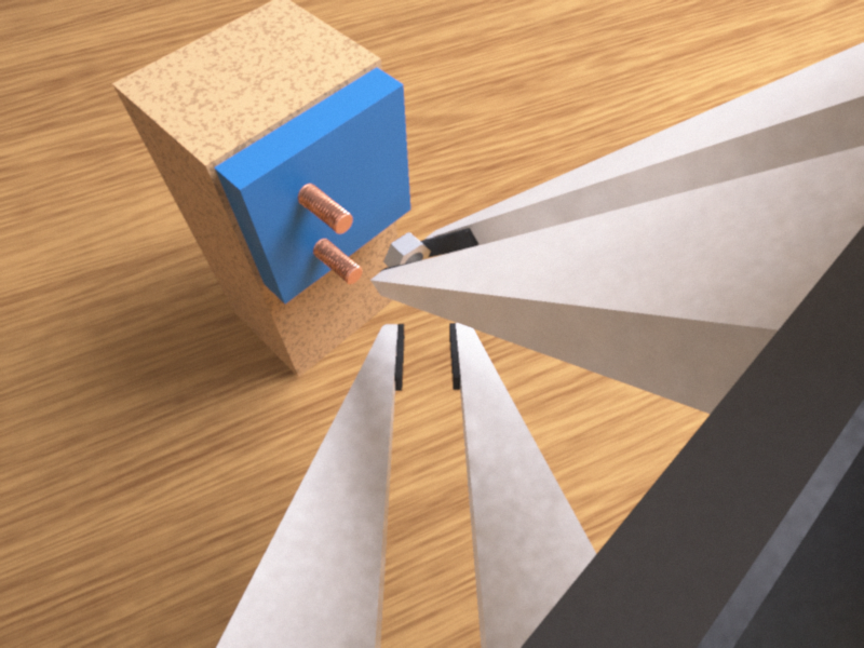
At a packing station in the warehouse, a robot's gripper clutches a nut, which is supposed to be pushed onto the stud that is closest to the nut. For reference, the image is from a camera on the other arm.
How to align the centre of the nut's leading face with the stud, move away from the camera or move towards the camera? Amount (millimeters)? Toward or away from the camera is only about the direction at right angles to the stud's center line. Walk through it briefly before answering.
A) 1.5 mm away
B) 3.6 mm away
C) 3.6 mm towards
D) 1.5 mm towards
Leading end at (400, 250), stud at (344, 224)
Gap along the axis ≈ 15.0 mm
Pushed straight on, it lands at (360, 217)
Its miss has a component of 8.2 px away from the camera
Scale that way ≈ 2.25 px/mm
Offset = 8.2 / 2.25 = 3.6 mm
Answer: C
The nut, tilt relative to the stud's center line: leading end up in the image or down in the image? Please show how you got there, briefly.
Leading end at (400, 250)
10 mm back along its center line: (426, 274)
If it were straight, that would be at (428, 273)
The difference has a component of 3.0 px down in the image
At about 4.17 px/mm, that's 3.0 / 4.17 = 0.7 mm
Its tail end leans asin(0.7 / 10) = 4° that way, so its leading end points up in the image
Answer: Up
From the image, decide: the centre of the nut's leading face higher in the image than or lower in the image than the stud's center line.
Higher
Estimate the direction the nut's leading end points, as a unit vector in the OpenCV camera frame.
[-0.65, -0.64, 0.41]
